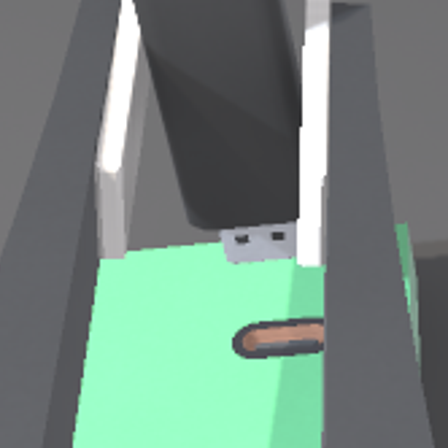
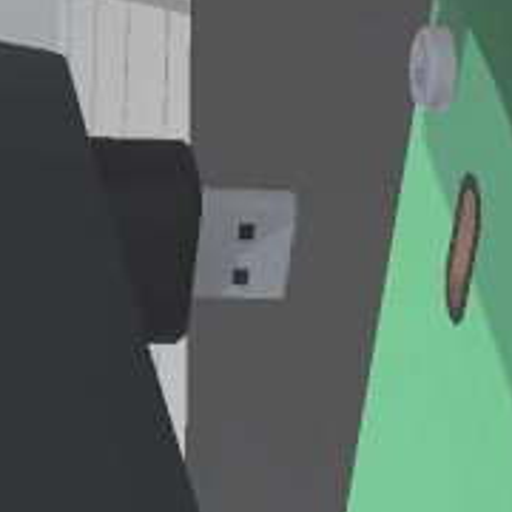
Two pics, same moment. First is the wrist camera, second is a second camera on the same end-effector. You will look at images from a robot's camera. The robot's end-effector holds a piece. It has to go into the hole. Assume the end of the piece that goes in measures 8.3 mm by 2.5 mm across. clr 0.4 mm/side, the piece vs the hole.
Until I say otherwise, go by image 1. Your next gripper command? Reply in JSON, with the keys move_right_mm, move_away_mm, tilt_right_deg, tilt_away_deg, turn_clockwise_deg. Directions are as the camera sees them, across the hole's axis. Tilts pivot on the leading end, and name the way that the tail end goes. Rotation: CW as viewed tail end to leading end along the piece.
{"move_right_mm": 0.0, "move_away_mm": 0.2, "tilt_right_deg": 0, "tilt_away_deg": 0, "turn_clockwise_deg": 0}

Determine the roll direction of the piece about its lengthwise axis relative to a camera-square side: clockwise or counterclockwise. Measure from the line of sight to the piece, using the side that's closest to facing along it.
Clockwise

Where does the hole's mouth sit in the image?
(284, 337)

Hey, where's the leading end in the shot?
(266, 254)

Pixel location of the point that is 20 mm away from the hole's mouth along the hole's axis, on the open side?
(252, 191)

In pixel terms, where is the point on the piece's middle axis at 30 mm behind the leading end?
(212, 14)

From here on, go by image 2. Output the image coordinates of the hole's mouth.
(462, 249)

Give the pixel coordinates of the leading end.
(289, 245)

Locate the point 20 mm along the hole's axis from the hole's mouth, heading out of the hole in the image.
(170, 240)

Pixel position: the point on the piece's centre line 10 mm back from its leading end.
(142, 241)

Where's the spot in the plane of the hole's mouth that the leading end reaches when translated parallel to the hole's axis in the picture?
(463, 250)

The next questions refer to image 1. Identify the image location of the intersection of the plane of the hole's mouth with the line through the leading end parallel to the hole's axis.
(284, 339)
